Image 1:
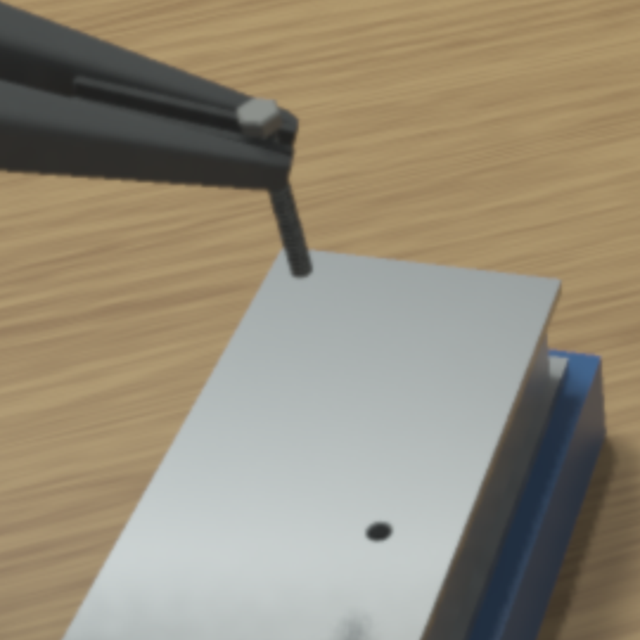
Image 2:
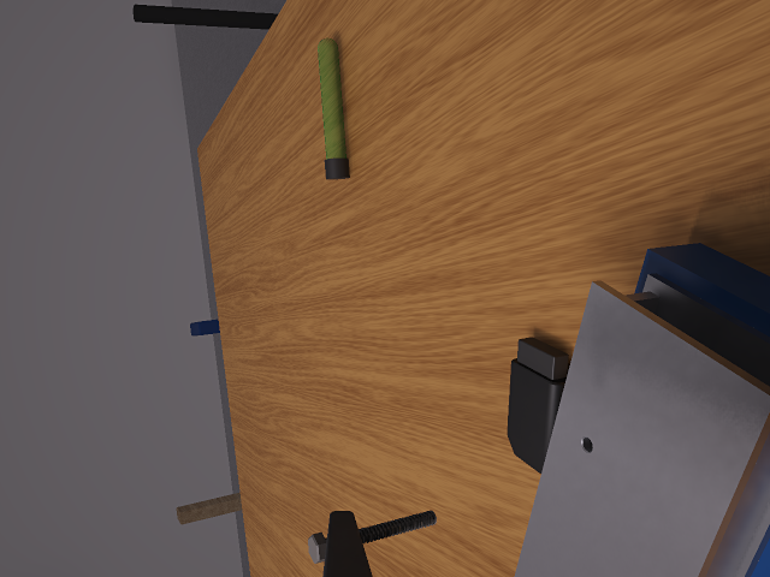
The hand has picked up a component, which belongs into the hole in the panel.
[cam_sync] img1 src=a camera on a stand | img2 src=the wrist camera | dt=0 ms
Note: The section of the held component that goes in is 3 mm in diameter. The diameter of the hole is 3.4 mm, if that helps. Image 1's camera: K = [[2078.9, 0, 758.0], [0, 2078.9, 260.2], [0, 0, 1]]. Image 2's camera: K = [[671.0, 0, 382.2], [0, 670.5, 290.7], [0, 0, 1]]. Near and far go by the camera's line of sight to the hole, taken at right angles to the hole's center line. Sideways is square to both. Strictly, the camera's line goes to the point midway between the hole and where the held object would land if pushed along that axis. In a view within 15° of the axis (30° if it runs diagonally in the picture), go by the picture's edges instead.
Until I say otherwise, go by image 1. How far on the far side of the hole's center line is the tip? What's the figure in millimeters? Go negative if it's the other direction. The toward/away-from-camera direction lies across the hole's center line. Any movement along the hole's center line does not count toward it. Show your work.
Image 1: tip at (302, 271), hole at (379, 531)
Image 2: tip at (433, 517), hole at (586, 444)
Let g be the gap along the axis, d the offset away from image 1's camera, and s the offset to the right in image 1
s ≈ -3.7 mm
In image 1 it looks 33.8 mm out along the axis: 0.69 g + 0.72 d + 0.01 s = 33.8
In image 2 it looks 6.0 mm across the axis (down is positive): 0.93 d - 0.37 s = 6.0
Solving: g = 43.8 mm, d = 5.0 mm
=> +5.0
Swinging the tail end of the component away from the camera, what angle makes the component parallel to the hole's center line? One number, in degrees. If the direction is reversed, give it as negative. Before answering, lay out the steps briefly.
If it were straight, the component would be seen about 51° from end-on
It's seen about 48° from end-on
Its tail end leans 51 - 48 = 3° towards the camera, so its tip points away from the camera
=> +3
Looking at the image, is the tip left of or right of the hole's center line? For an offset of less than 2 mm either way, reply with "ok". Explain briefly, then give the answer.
Tip at (302, 271), hole at (379, 531)
Gap along the axis ≈ 43.8 mm
Pushed straight in, it lands at (347, 511)
Its miss has a component of 27.3 px left
Scale that way ≈ 7.38 px/mm
Offset = 27.3 / 7.38 = 3.7 mm
=> Left
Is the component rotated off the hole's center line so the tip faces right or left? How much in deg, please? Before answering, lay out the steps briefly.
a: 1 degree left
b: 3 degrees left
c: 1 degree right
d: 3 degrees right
Tip at (302, 271)
20 mm back along its center line: (268, 150)
If it were straight, that would be at (278, 143)
The difference has a component of 10.3 px left
At about 8.58 px/mm, that's 10.3 / 8.58 = 1.2 mm
Its tail end leans asin(1.2 / 20) = 3° that way, so its tip points right
=> d
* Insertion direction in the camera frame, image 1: [0.00, 0.77, 0.64]
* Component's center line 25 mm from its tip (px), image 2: (318, 547)
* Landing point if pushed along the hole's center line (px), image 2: (599, 469)
